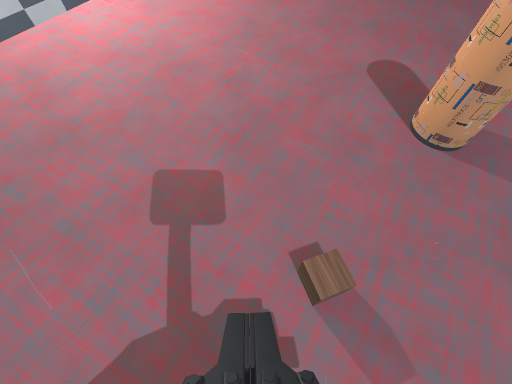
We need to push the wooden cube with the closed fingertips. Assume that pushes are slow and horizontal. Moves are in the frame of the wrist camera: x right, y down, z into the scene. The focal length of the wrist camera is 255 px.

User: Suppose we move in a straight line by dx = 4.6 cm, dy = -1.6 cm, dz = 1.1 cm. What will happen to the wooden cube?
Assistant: It slides, and turns counterclockwise by about 45° (seen from above).

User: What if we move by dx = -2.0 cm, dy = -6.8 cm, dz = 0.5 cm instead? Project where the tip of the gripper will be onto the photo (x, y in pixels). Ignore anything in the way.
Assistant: [216, 201]

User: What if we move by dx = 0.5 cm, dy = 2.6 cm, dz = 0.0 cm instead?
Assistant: [257, 366]
